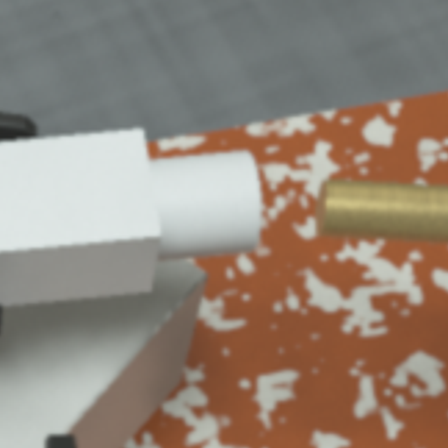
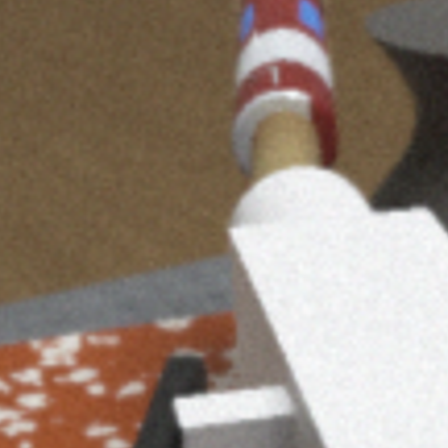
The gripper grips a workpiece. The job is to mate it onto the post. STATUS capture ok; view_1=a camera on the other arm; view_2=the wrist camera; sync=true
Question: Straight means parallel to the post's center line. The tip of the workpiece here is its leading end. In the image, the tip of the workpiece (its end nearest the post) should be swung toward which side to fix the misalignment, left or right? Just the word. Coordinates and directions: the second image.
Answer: right
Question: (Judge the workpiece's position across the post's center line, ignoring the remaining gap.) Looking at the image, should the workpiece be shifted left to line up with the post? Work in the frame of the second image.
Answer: Yes
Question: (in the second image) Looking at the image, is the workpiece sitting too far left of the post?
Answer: No
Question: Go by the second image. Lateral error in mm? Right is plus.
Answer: 1.3 mm
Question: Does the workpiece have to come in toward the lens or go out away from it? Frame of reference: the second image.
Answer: out
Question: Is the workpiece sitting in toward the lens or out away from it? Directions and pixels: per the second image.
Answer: in
